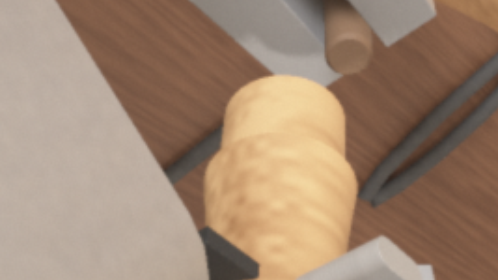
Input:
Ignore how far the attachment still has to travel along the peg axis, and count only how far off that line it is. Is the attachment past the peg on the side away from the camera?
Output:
No
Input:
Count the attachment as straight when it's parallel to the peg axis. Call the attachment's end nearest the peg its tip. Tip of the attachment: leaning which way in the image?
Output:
Right
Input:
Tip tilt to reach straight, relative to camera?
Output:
4.8° away from the camera.
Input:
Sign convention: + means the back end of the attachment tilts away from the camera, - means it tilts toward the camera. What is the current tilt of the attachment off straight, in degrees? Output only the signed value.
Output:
+4.8
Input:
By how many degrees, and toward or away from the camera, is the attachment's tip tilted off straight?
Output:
4.8 degrees, toward the camera.
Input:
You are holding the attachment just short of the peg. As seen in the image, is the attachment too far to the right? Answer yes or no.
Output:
No
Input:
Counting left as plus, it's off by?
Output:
9.7 mm
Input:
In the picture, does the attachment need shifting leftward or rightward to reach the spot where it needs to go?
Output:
It needs shifting rightward.
